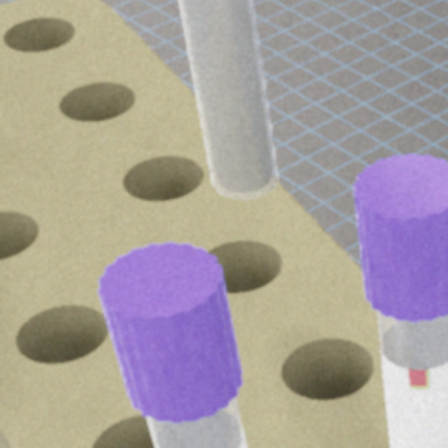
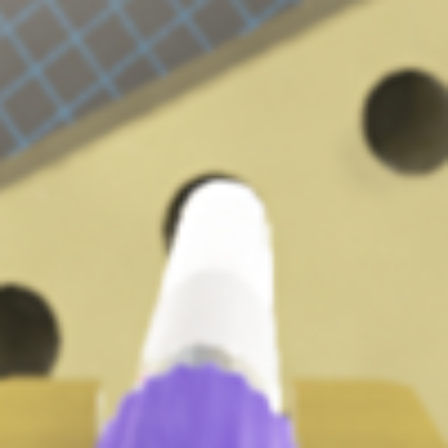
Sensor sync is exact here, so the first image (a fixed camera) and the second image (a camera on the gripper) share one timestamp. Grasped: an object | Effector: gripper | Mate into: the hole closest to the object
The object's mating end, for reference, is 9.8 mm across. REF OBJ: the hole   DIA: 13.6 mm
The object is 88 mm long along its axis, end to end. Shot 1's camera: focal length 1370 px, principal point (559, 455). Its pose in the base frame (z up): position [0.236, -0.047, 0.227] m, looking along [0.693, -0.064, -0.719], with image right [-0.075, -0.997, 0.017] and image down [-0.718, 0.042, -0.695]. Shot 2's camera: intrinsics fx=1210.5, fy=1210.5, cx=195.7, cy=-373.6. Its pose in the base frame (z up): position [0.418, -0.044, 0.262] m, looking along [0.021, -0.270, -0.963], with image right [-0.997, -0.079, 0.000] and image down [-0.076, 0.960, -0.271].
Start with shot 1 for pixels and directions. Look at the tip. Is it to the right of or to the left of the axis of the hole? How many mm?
right, 3 mm
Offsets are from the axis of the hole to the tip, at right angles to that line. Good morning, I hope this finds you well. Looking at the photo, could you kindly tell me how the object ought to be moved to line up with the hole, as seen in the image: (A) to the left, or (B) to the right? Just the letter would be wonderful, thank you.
A
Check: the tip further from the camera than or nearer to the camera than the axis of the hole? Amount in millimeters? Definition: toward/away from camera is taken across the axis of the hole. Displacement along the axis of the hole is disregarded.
nearer, 1 mm
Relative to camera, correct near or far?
Far
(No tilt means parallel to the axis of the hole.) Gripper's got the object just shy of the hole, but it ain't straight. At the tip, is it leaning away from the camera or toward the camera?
Toward
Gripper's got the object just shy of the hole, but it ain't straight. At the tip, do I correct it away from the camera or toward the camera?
Away
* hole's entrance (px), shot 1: (239, 266)
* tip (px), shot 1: (246, 183)
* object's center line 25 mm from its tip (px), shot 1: (220, 27)
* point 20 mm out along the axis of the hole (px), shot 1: (219, 159)
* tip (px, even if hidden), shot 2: (224, 227)
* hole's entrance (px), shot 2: (214, 229)
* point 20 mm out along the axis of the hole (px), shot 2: (217, 266)
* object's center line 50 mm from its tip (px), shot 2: (210, 356)
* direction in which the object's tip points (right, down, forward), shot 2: [0.04, 0.28, 0.96]
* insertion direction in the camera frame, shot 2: [0.00, 0.27, 0.96]
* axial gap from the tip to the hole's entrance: 16 mm
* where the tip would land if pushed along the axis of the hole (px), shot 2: (221, 201)
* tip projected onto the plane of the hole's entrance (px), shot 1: (260, 268)
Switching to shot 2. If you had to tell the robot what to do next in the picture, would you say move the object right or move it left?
I'd say move it left.
